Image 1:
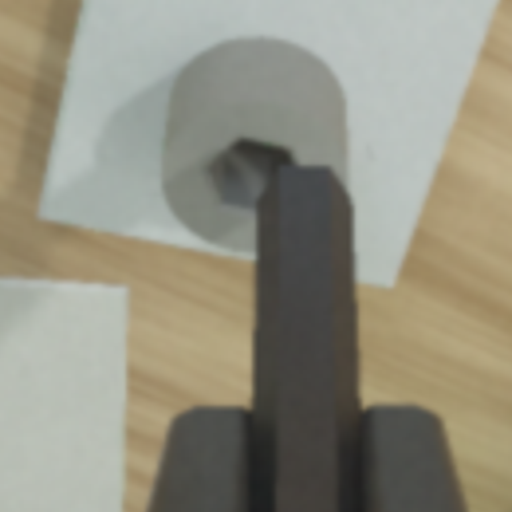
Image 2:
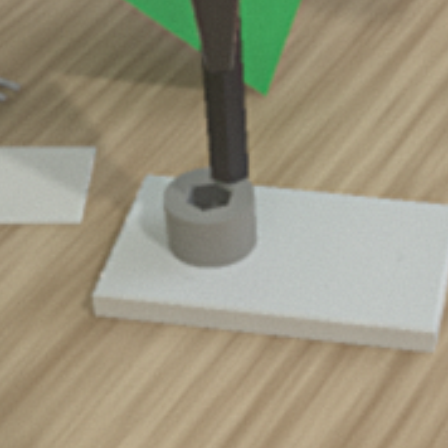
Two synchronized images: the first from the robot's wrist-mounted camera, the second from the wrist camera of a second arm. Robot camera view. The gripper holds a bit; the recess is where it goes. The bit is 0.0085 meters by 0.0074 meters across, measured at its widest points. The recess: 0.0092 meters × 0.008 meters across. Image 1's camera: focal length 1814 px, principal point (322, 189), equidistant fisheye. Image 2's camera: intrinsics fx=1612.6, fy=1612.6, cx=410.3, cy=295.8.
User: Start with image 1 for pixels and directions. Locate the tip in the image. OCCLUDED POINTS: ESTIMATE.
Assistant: (305, 195)
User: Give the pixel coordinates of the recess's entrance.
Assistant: (254, 179)
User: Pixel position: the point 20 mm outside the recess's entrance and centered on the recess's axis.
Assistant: (249, 318)
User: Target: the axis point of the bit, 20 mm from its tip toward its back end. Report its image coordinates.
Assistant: (305, 343)
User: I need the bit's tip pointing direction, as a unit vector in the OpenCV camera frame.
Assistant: [-0.01, -0.59, 0.81]
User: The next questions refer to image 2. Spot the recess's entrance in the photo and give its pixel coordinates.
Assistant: (208, 194)
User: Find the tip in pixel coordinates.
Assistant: (230, 173)
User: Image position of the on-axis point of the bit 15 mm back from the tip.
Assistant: (225, 108)
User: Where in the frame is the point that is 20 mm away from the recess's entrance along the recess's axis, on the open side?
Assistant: (201, 110)
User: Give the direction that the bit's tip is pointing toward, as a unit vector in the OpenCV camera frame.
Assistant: [-0.02, 0.75, 0.67]
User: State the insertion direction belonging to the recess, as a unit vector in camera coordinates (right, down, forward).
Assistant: [-0.01, 0.75, 0.66]
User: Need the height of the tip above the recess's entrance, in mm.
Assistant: 8.5
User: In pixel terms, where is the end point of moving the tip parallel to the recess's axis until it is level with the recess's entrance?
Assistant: (232, 208)
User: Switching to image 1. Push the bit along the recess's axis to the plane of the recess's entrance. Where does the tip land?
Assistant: (305, 140)
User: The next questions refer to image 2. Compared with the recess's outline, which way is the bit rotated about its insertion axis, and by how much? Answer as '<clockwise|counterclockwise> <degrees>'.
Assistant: counterclockwise 15
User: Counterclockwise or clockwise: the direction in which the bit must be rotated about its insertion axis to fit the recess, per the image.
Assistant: clockwise
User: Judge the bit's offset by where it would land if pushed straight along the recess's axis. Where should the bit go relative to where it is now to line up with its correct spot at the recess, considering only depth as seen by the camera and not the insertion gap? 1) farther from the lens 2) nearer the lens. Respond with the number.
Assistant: 1
